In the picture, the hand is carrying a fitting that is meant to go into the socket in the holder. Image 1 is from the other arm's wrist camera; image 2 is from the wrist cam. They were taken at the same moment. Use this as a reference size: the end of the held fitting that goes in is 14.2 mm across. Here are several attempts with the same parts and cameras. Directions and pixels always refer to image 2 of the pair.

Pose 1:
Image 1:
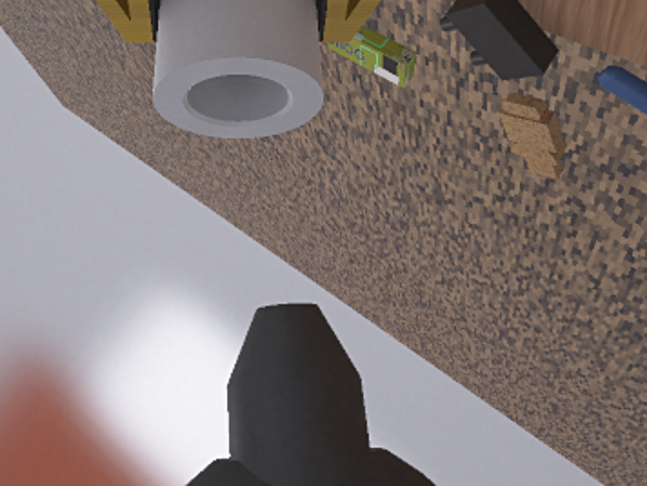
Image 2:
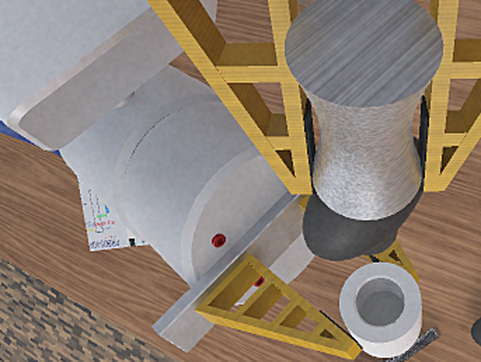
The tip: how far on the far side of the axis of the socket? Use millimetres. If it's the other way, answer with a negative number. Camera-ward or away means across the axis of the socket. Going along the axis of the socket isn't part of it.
+8
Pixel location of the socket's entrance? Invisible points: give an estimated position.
(380, 300)

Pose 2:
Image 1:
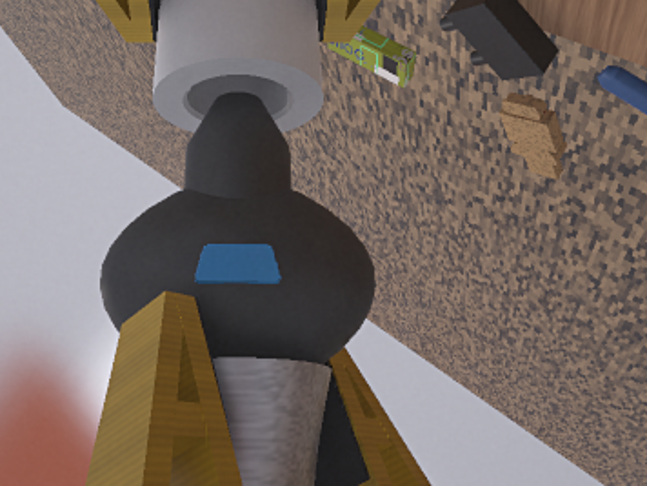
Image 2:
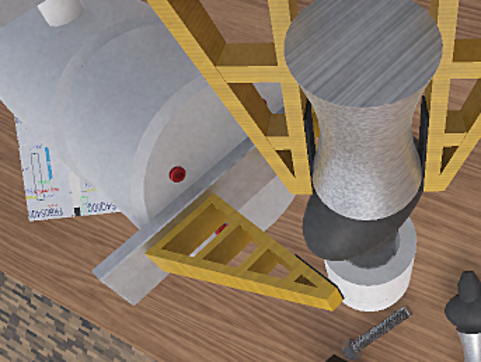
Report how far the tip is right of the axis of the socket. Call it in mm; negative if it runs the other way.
0
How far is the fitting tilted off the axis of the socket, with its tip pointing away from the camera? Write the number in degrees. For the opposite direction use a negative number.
0
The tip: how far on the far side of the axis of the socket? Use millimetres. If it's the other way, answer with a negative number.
0
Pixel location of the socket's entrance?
(368, 239)

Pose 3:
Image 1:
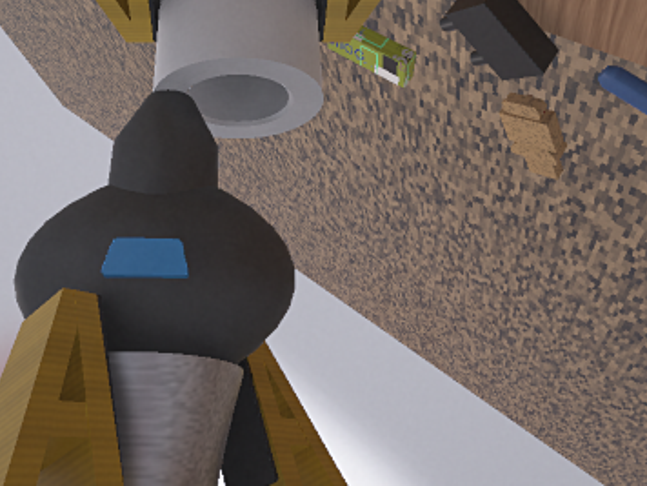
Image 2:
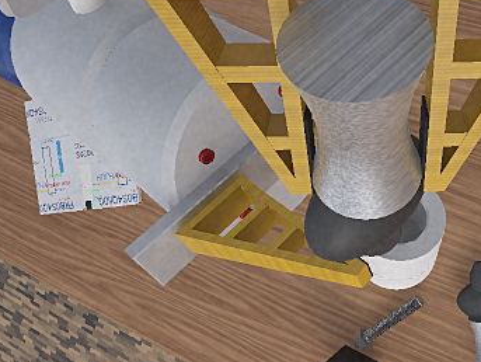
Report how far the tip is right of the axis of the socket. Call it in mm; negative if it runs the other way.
-6
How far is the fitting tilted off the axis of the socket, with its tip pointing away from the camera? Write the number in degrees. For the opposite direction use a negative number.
-1
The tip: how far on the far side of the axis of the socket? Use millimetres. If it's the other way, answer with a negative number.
-7
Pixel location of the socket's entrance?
(399, 216)

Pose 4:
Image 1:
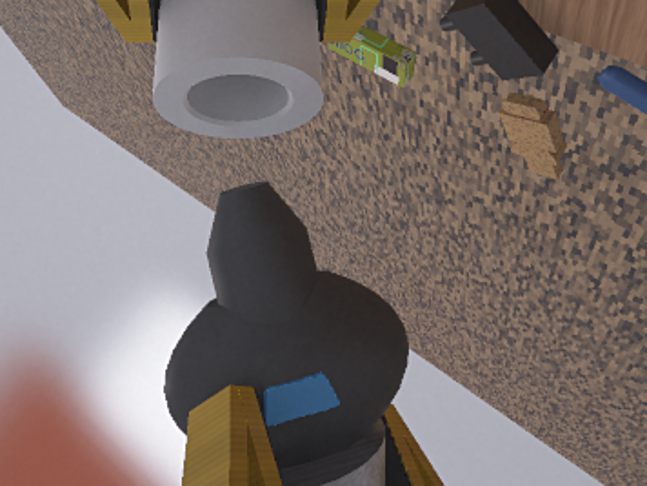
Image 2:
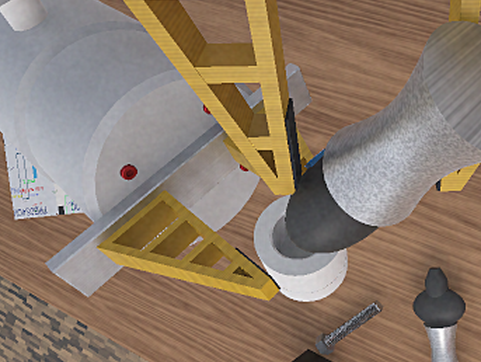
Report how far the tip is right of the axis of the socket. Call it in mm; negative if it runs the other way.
+3
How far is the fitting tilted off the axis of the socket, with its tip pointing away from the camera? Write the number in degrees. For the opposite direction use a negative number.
+15
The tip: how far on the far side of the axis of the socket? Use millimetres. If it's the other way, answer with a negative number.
-3
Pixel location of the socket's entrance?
(298, 232)

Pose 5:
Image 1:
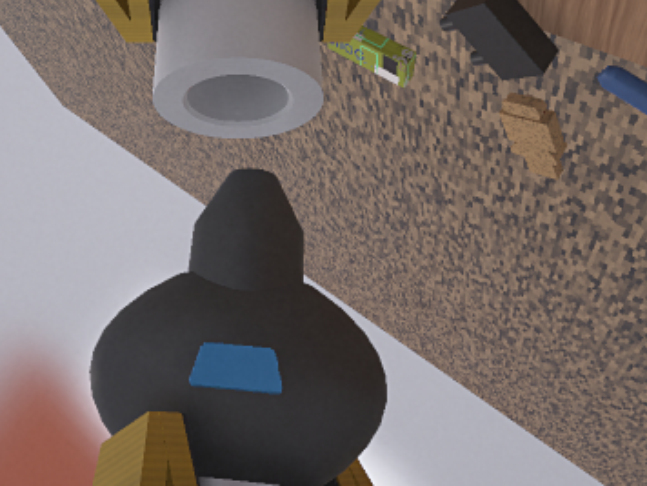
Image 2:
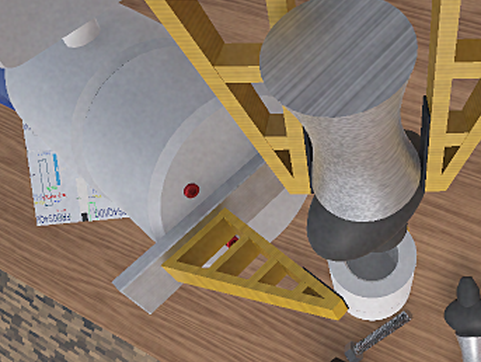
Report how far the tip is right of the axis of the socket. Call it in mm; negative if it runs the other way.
+2
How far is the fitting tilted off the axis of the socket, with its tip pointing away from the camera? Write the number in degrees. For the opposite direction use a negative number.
+2
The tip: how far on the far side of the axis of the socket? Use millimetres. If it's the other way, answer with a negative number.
+1
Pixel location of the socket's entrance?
(372, 254)
